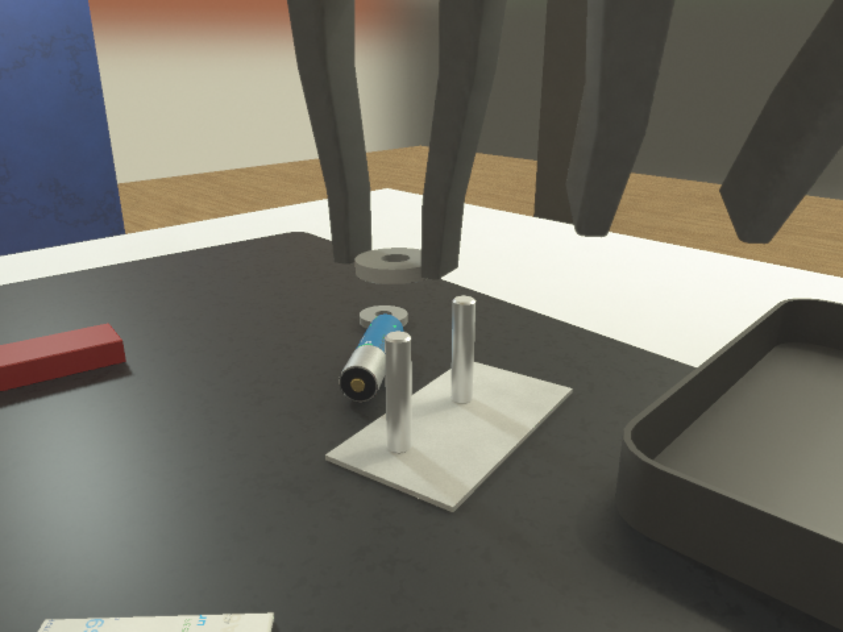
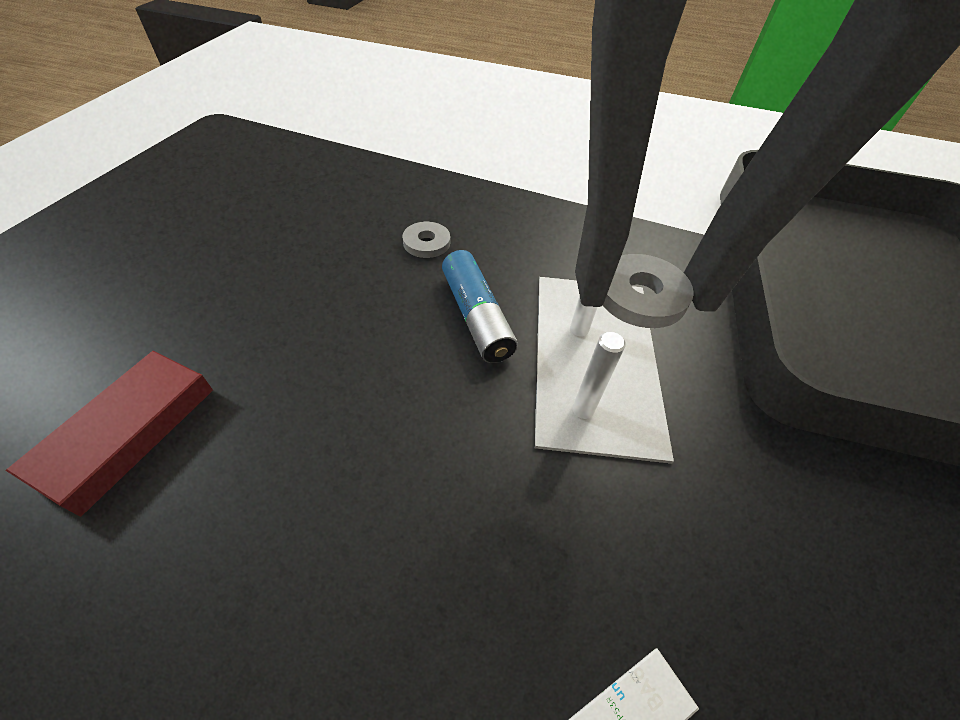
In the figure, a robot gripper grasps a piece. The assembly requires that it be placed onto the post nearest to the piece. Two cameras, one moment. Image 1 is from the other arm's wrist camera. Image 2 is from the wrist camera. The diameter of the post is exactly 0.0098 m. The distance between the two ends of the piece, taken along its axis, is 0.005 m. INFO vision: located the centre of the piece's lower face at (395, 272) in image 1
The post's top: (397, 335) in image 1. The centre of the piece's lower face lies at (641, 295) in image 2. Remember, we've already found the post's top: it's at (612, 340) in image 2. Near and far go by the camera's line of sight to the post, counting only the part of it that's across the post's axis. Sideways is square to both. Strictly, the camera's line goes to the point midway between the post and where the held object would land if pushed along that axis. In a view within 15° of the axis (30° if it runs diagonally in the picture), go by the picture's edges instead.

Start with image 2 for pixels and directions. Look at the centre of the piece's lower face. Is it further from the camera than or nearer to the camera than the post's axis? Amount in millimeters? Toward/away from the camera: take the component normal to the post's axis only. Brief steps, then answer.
Image 2: lower end at (641, 295), post at (612, 340)
Image 1: lower end at (395, 272), post at (397, 335)
Let g be the gap along the axis, d the offset away from image 2's camera, and s the offset to the right in image 2
s ≈ 2.5 mm
In image 2 it looks 16.2 mm out along the axis: 0.7 g + 0.72 d - 0.01 s = 16.2
In image 1 it looks -0.4 mm across the axis (right is positive): 0.85 d + 0.53 s = -0.4
Solving: g = 25.3 mm, d = -2.0 mm
=> 2.0 mm nearer
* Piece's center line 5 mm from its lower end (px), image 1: (395, 258)
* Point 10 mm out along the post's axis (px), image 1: (397, 310)
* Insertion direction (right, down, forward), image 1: [0.00, 0.93, 0.36]
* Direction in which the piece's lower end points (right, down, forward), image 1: [0.01, 0.94, 0.35]
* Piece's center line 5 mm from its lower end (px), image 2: (646, 283)
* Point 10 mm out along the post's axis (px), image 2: (620, 321)
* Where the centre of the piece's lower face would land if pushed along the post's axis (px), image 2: (617, 347)
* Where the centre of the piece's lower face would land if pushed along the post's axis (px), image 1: (396, 339)
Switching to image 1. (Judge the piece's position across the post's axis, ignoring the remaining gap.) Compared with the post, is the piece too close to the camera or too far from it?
Too close
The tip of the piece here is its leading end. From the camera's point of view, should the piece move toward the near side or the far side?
Toward the far side.
